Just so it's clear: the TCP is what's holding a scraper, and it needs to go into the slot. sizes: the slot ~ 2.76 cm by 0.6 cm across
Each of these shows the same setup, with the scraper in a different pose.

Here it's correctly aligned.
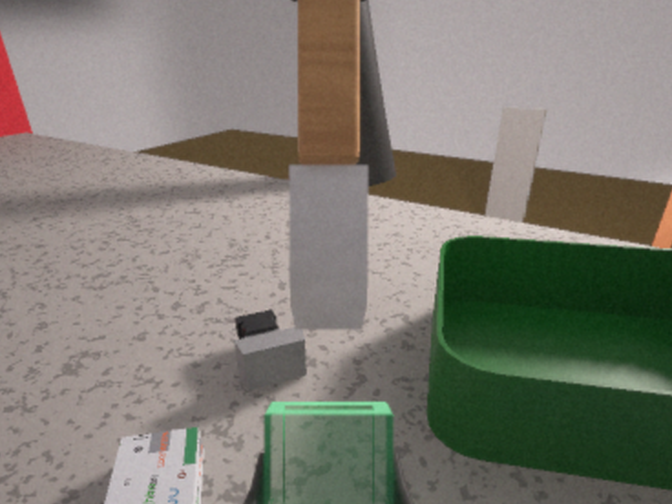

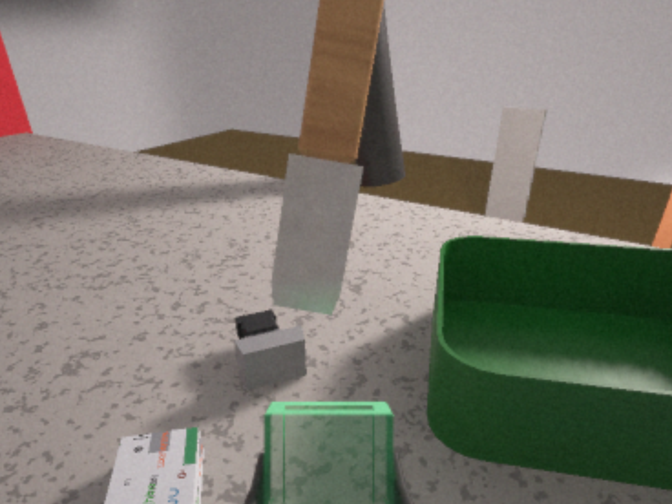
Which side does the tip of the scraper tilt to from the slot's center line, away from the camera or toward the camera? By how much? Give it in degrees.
Away, 14°
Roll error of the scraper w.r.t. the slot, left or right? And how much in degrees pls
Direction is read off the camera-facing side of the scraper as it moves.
0°
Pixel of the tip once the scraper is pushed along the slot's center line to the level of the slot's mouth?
(302,396)
